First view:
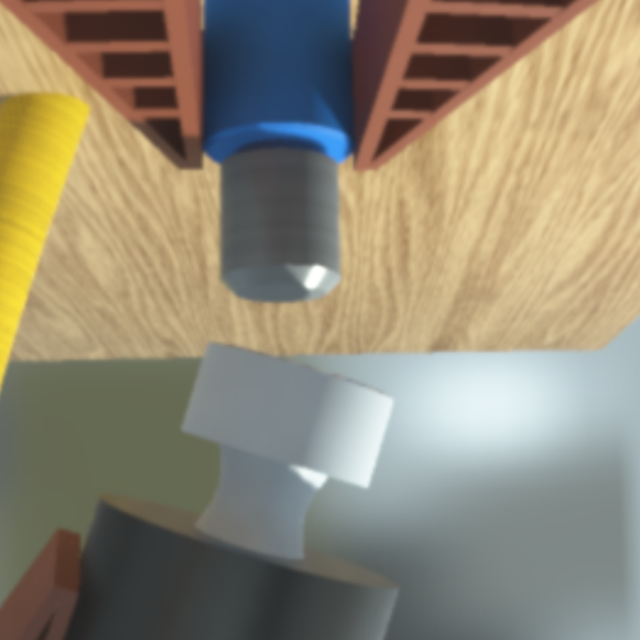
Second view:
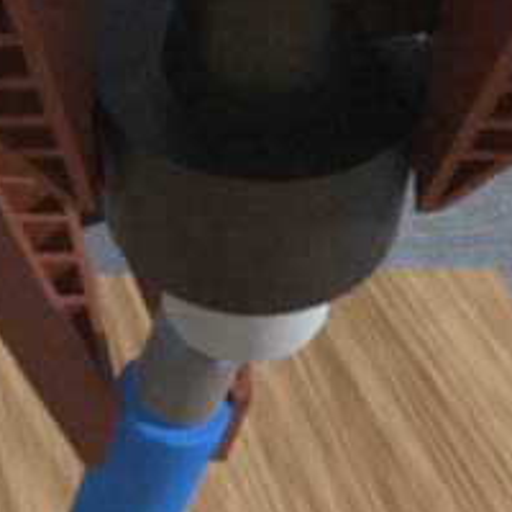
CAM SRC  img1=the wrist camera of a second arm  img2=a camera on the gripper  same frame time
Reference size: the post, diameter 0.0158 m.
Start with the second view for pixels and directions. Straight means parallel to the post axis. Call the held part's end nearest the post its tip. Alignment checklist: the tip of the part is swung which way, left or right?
right

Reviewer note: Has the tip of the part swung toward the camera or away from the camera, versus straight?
The tip has swung 13° away from the camera.

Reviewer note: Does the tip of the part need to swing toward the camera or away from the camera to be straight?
The tip needs to swing 13° toward the camera.

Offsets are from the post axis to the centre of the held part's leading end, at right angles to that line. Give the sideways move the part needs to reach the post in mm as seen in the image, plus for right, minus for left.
-3.9 mm

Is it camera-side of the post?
Yes.
